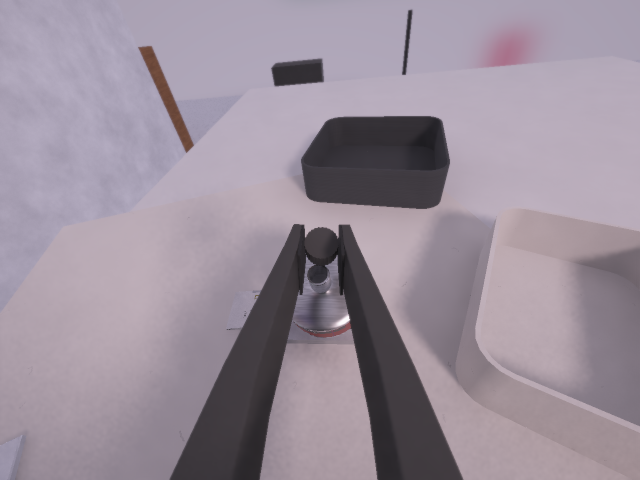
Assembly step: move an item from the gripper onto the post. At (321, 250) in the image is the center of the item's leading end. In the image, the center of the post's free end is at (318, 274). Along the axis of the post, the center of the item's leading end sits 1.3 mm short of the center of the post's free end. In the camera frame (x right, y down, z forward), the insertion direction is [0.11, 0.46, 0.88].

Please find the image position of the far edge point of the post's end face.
(315, 264)
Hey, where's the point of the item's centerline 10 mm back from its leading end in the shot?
(321, 243)
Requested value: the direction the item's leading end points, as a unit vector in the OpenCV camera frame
[0.00, 0.39, 0.92]
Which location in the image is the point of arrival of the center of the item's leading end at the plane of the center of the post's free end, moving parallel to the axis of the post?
(321, 251)
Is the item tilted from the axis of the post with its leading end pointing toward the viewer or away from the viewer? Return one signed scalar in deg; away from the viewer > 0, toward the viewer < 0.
6.0
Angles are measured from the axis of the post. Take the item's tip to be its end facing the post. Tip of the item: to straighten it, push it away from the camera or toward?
Toward
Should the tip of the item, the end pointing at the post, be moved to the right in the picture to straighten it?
Yes
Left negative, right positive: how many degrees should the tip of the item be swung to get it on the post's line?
4.6°
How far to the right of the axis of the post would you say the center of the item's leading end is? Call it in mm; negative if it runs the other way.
6
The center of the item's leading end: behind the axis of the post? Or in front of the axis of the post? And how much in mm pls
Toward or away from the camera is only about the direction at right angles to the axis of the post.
Behind, 13 mm
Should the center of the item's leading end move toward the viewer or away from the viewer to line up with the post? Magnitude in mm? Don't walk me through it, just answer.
Toward, 13 mm
